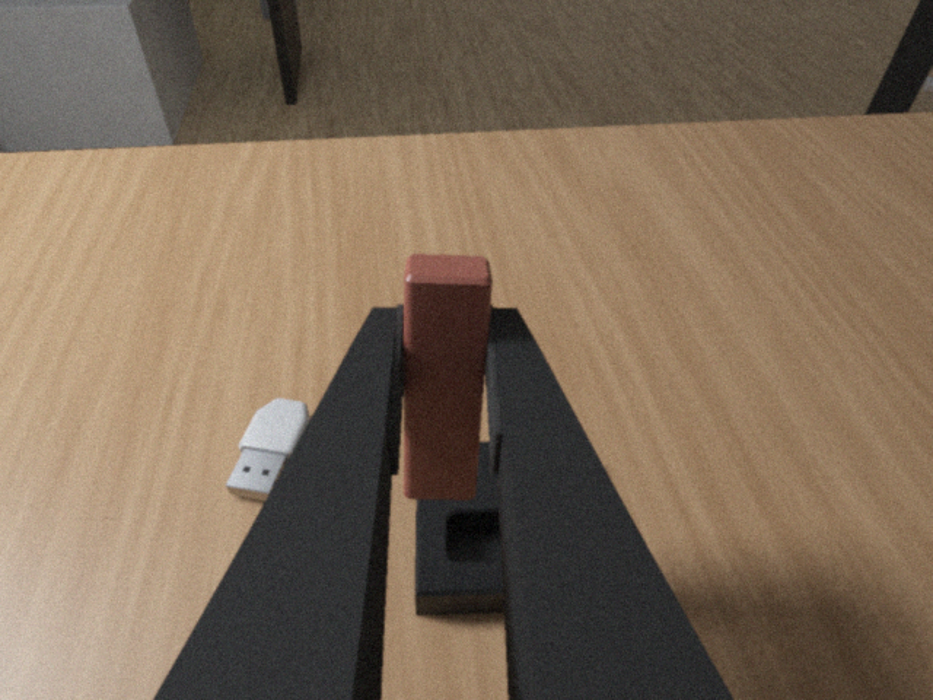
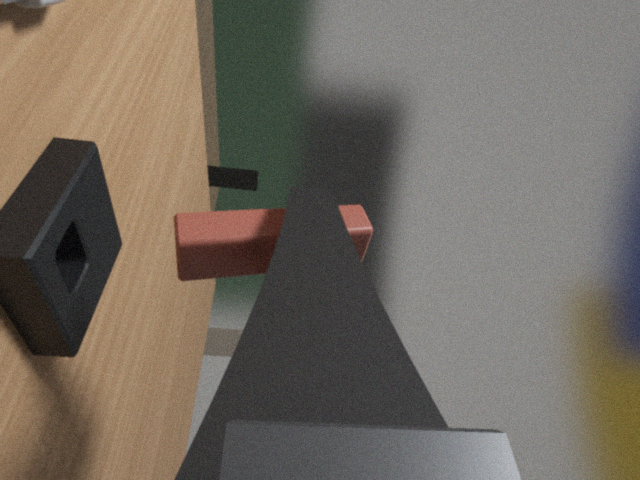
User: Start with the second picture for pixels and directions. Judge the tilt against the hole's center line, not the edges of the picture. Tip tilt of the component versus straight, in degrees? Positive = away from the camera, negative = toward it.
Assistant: -11°

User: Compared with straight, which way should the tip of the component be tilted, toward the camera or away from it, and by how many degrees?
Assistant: Away from the camera, 11°

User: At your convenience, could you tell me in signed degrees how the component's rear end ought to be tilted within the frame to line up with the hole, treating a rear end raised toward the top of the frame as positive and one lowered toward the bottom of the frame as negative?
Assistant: -10°

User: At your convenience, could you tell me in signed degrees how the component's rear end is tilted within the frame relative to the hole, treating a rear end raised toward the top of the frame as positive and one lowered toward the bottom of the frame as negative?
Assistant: +10°

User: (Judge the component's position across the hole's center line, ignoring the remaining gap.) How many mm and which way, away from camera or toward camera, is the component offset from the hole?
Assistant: 9 mm toward the camera.

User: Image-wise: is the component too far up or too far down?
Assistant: Too far up

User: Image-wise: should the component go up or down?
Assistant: Down

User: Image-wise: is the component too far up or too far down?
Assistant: Too far up
